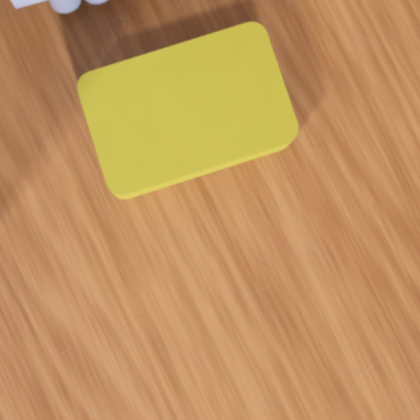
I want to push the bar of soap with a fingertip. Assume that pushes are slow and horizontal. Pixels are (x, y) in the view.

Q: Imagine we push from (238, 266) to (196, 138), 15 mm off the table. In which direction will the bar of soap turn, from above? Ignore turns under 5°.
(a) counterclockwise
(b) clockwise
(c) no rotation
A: c
